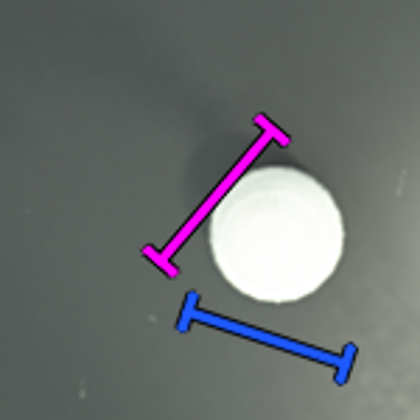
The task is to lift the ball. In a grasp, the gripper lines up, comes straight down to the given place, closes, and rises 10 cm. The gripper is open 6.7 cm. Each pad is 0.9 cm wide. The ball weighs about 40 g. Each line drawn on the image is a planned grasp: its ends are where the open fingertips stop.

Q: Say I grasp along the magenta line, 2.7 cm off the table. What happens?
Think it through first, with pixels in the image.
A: Open fingertips: (160, 261) and (272, 130)
Way in: clear.
The fingers overlap it by 1.0 cm from their tips.
They only catch its edge, so the first finger pushes it aside.
Answer: A finger catches its edge, and pushes it aside.
